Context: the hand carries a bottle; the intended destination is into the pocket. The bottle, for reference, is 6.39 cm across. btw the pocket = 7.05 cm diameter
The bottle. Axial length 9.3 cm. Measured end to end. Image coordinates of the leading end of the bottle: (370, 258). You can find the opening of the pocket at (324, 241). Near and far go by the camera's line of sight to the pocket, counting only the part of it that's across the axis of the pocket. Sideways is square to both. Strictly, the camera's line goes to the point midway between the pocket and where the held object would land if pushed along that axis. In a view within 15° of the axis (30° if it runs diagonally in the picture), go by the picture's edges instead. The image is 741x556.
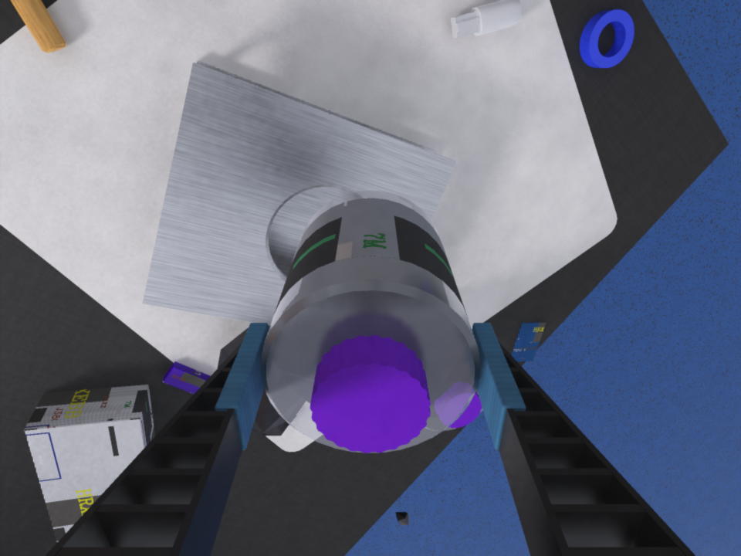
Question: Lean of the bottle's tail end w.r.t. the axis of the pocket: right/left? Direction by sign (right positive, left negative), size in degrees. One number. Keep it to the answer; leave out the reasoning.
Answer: -14

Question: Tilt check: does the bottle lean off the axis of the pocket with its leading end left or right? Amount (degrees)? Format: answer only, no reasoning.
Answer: Right, 14 degrees

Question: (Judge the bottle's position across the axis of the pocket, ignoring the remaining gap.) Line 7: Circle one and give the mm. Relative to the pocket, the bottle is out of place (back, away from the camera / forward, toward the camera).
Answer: Forward, toward the camera, 22.1 mm

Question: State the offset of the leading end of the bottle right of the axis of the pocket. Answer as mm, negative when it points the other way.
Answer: 16.5

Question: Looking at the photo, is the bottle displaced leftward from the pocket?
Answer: No
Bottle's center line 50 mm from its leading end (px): (370, 320)
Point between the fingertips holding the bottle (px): (370, 341)
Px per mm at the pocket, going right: 1.6
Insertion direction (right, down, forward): [-0.27, -0.44, 0.86]
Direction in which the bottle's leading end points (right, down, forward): [0.00, -0.47, 0.88]
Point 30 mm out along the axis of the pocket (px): (334, 260)
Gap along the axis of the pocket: 89.7 mm
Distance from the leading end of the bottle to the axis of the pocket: 27.6 mm
